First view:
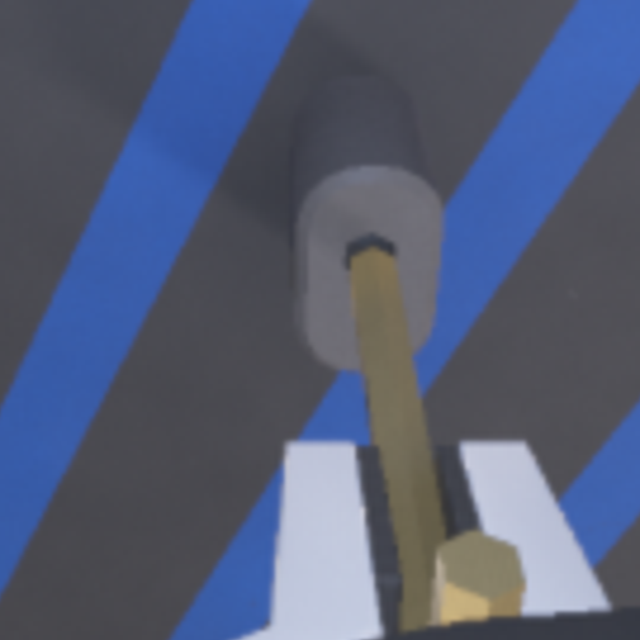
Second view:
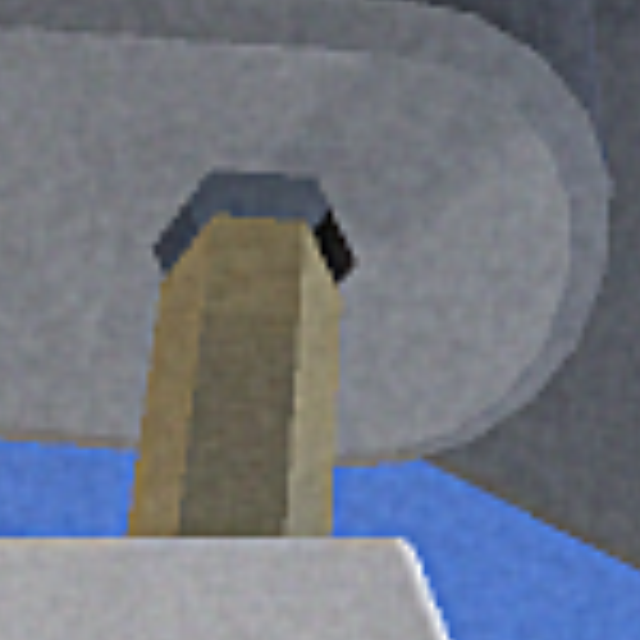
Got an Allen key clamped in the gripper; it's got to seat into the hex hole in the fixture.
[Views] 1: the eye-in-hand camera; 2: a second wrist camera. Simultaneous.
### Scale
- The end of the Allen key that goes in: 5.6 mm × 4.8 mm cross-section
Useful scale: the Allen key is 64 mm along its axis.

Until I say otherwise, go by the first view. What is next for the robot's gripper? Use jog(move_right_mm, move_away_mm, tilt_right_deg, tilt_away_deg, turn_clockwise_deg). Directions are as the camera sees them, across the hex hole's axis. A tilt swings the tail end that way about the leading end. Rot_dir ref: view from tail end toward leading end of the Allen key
jog(0.0, 0.0, 0, 0, 0)
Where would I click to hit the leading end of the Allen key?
(371, 266)
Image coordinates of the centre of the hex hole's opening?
(370, 256)
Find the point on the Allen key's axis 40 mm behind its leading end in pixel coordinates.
(415, 547)
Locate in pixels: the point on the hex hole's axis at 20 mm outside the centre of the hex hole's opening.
(387, 374)
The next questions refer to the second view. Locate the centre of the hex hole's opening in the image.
(253, 255)
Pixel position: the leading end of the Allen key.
(251, 285)
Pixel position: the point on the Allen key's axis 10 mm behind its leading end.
(236, 446)
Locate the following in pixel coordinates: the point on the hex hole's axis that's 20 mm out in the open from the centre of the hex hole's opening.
(222, 594)
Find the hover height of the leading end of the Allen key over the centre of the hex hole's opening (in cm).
0.2 cm
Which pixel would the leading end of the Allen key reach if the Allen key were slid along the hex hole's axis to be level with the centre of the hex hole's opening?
(254, 255)
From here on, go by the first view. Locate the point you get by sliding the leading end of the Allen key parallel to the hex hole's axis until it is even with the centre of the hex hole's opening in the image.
(370, 256)
